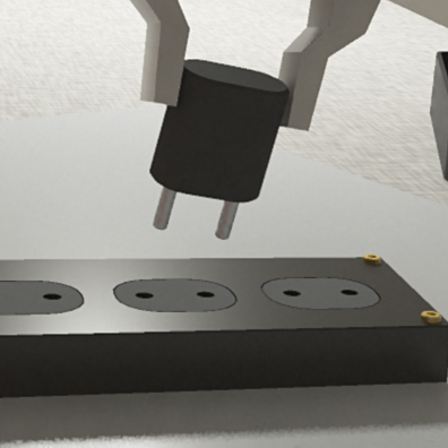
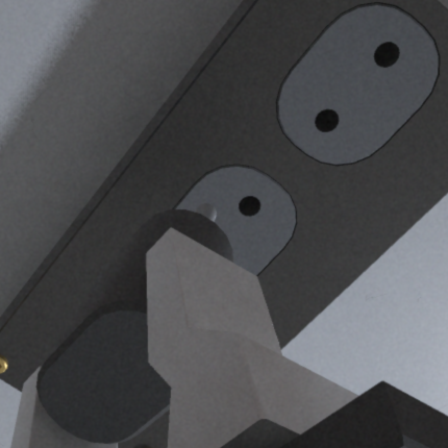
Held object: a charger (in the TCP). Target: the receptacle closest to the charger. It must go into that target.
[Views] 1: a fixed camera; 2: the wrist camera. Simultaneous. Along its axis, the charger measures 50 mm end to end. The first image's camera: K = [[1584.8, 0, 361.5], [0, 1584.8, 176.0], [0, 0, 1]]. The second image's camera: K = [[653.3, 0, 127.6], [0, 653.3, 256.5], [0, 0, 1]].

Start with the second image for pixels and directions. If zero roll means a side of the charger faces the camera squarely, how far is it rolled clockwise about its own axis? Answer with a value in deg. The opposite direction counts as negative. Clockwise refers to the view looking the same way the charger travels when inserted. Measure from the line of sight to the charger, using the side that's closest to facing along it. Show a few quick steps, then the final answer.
Across its tip, its midline runs from (172, 233) to (186, 245)
Square to the camera, that would run from (171, 235) to (188, 243)
So it's rolled about 17° clockwise
So: 17
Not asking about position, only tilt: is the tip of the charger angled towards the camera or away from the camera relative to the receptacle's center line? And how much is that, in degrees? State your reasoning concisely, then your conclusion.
Tip at (179, 239)
30 mm back along its center line: (144, 313)
If it were straight, that would be at (178, 310)
The difference has a component of 3.8 px away from the camera
At about 4.72 px/mm, that's 3.8 / 4.72 = 0.8 mm
Its back end leans asin(0.8 / 30) = 2° that way, so its tip points towards the camera
So: towards, 2°
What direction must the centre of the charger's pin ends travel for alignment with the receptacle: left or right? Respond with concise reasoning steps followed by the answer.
Tip at (179, 239), receptacle at (225, 232)
Gap along the axis ≈ 24.7 mm
Pushed straight in, it lands at (180, 198)
Its miss has a component of 42.9 px left
Scale that way ≈ 3.9 px/mm
Offset = 42.9 / 3.9 = 11.0 mm
So: right
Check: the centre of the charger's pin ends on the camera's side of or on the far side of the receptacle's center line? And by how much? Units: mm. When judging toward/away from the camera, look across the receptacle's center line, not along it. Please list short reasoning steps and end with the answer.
The second image: tip at (179, 239), receptacle at (225, 232)
The first image: tip at (190, 232), receptacle at (175, 295)
Let g be the gap along the axis, d the offset away from the second image's camera, and s the offset to the right in the second image
s ≈ -11.0 mm
In the second image it looks 0.2 mm out along the axis: 0.42 g + 0.91 d + 0.07 s = 0.2
In the first image it looks 18.5 mm out along the axis: 0.94 g + 0.27 d + 0.19 s = 18.5
Solving: g = 24.9 mm, d = -10.4 mm
So: camera's side, 10.4 mm
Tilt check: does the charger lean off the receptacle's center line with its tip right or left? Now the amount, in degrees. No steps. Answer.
right, 12°
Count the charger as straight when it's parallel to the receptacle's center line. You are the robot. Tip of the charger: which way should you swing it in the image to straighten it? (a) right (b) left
b
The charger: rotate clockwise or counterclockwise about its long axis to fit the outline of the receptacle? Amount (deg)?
counterclockwise, 1°
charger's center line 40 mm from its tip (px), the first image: (226, 106)
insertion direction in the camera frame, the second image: [0.08, -0.45, 0.89]
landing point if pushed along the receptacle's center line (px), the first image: (184, 312)
